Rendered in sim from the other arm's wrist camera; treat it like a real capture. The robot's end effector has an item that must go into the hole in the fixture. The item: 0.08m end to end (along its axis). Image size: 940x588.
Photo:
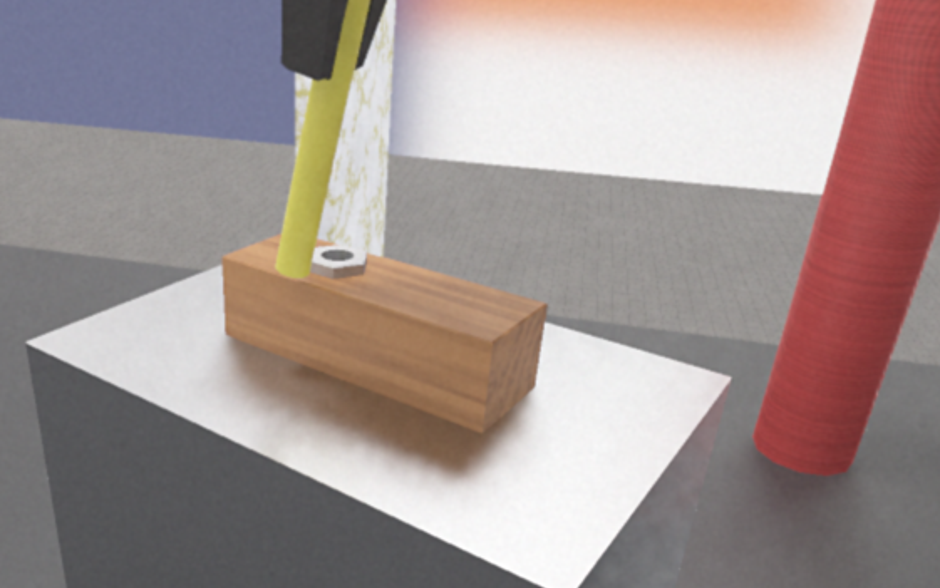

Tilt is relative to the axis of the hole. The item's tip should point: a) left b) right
b
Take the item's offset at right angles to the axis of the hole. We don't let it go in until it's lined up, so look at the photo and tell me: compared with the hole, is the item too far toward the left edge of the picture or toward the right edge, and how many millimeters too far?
Toward the left edge, 13.0 mm
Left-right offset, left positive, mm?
13.0 mm
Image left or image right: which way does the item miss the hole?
Image left
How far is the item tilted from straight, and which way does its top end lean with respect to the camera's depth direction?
7 degrees, top end toward the camera
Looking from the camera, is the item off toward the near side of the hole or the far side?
Near side
